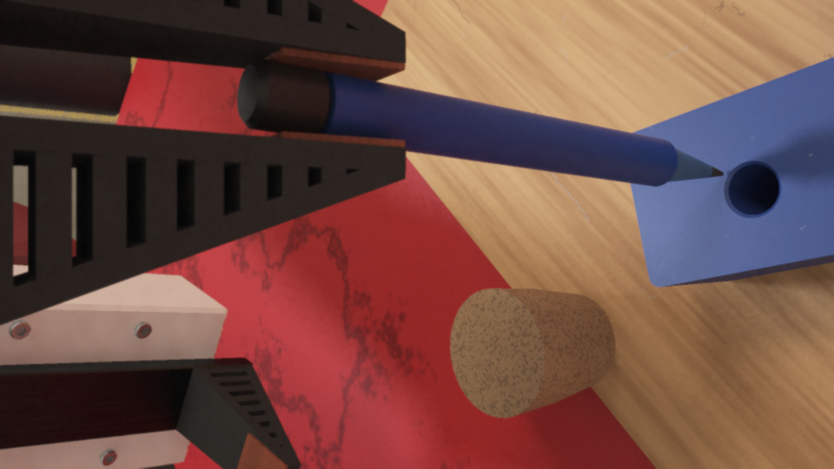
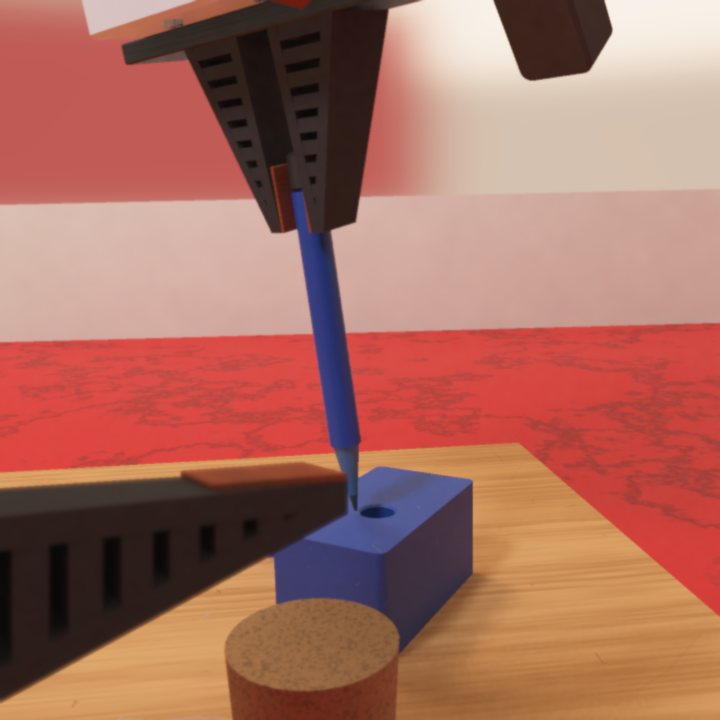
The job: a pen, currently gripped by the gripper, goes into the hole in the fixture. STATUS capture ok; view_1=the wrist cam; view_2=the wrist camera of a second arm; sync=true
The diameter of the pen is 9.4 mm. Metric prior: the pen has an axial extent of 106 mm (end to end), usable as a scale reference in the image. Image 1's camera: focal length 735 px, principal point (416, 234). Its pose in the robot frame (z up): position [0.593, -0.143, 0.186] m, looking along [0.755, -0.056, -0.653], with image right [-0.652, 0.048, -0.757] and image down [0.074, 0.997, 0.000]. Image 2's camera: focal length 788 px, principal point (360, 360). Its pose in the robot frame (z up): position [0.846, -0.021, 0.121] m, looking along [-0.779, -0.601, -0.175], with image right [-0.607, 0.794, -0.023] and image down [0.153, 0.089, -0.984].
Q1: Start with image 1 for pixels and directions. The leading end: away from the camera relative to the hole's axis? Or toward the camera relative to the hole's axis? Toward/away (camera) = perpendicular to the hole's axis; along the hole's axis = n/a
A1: away
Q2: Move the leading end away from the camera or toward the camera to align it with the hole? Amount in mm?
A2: toward, 6.3 mm
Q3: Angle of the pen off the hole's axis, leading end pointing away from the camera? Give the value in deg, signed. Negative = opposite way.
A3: -7
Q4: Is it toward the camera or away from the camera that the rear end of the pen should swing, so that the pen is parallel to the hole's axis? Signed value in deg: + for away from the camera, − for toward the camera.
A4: -7
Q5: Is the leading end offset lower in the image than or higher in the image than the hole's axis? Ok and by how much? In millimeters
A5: higher, 2.6 mm
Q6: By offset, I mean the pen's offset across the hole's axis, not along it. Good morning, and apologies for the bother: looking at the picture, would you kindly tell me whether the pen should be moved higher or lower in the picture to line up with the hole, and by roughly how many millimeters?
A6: Lower, by 2.6 mm
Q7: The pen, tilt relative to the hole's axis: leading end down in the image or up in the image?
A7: down
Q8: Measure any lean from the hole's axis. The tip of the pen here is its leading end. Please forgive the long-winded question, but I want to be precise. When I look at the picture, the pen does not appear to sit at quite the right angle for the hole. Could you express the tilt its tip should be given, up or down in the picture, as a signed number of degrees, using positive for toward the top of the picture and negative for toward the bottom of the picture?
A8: +2°
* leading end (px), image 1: (721, 173)
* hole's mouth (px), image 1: (751, 189)
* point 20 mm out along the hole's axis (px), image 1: (703, 185)
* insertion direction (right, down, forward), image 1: [0.76, 0.00, 0.65]
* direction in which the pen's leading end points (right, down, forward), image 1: [0.82, 0.05, 0.57]
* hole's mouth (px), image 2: (377, 511)
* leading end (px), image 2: (355, 510)
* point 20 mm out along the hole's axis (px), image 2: (376, 447)
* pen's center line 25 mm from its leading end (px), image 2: (344, 432)
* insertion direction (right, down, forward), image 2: [0.02, 0.98, 0.18]
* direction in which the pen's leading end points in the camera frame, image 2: [0.14, 0.97, 0.22]
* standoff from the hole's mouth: 1.2 mm
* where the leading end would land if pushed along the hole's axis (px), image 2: (355, 514)
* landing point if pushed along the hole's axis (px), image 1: (724, 174)
